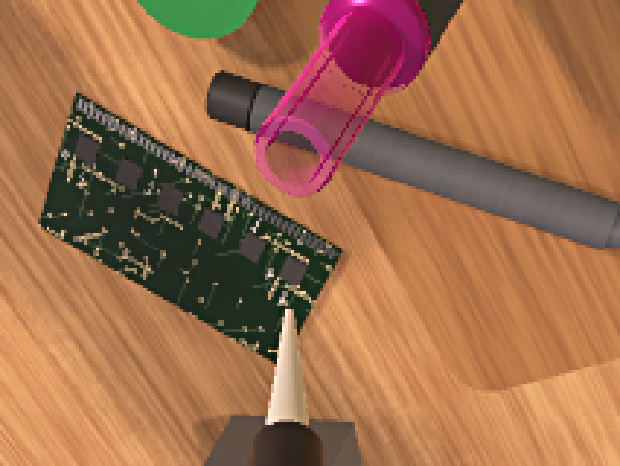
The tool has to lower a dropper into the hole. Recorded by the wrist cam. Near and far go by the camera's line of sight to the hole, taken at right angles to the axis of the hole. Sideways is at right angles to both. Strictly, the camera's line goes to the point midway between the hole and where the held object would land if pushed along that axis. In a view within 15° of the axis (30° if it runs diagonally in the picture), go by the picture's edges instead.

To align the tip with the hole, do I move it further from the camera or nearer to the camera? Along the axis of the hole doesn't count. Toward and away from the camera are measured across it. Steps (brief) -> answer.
Tip at [289, 312], hole at [292, 158]
Gap along the axis ≈ 23.3 mm
Pushed straight in, it lands at [333, 238]
Its miss has a component of 41.6 px further from the camera
Scale that way ≈ 4.82 px/mm
Offset = 41.6 / 4.82 = 8.6 mm
=> Nearer
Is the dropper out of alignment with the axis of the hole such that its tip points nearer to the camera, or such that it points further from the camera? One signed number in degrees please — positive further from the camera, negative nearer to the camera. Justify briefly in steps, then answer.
Tip at [289, 312]
30 mm back along its center line: [287, 407]
If it were straight, that would be at [223, 423]
The difference has a component of 39.5 px nearer to the camera
At about 4.73 px/mm, that's 39.5 / 4.73 = 8.4 mm
Its tail end leans asin(8.4 / 30) = 16° that way, so its tip points further from the camera
=> 16
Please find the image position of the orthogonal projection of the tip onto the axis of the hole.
[244, 230]
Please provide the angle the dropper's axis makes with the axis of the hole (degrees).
21
